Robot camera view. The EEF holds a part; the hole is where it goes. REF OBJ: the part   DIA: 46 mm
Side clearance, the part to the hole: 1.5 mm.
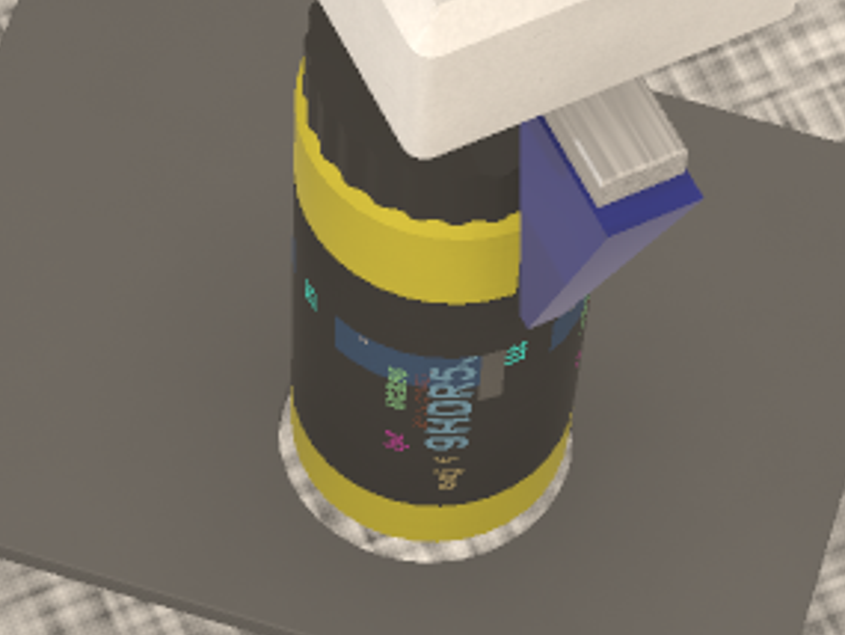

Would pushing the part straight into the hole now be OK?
Yes. It's lined up and straight, so guide it straight in.
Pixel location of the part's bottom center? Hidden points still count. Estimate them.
[429, 423]
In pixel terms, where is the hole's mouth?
[426, 429]
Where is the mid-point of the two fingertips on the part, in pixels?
[459, 177]
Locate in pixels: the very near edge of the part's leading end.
[421, 536]
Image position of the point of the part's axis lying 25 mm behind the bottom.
[436, 348]
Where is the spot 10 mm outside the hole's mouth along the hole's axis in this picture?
[428, 400]
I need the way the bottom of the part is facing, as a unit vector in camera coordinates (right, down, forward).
[-0.05, 0.44, 0.90]
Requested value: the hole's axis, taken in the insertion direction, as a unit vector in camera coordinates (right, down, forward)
[-0.05, 0.44, 0.90]
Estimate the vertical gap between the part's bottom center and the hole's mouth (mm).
2
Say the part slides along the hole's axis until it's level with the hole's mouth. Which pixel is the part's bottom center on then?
[429, 428]
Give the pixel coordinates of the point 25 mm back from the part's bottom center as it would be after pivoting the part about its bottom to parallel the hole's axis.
[435, 348]
